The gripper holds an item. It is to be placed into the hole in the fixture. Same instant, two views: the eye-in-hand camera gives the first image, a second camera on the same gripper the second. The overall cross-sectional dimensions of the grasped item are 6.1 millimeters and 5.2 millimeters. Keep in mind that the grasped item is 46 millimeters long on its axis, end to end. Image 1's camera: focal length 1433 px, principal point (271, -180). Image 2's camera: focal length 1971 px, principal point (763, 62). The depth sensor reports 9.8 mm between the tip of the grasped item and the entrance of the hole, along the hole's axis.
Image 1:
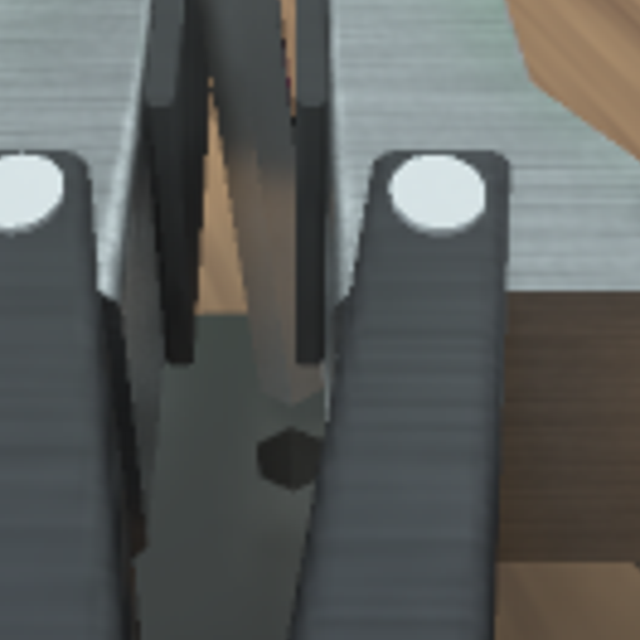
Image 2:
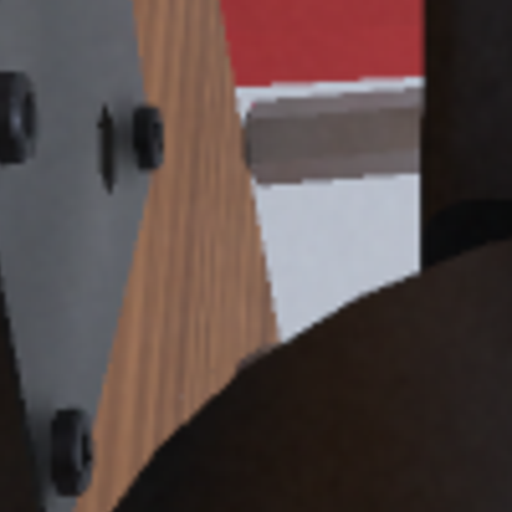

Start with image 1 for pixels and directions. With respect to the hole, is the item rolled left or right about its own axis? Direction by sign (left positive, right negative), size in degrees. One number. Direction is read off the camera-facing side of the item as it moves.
2
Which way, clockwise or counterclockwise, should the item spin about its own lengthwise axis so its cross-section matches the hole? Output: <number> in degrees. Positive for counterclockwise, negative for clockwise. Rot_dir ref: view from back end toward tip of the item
2
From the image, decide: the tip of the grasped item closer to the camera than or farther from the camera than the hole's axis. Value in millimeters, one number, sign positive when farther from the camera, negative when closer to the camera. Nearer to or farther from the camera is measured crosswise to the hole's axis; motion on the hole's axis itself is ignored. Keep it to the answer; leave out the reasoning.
-0.2
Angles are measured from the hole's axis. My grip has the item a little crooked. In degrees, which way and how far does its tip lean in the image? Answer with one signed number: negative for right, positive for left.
-5°
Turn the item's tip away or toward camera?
toward
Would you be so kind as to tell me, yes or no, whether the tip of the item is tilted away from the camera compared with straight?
Yes
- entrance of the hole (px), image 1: (292, 458)
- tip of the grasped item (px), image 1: (292, 376)
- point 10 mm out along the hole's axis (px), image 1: (291, 372)
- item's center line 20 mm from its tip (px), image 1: (268, 206)
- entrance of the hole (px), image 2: (107, 149)
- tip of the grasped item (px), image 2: (251, 143)
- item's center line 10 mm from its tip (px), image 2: (394, 132)
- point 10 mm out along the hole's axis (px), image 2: (255, 140)
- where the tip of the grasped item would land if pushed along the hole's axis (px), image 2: (107, 152)
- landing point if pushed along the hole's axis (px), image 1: (293, 461)
